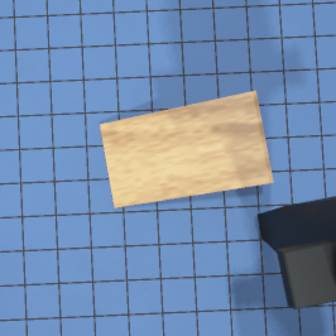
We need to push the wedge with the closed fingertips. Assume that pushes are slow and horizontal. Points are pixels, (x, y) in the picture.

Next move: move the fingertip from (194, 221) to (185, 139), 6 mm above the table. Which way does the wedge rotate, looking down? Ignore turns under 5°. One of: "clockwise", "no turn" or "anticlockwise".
clockwise
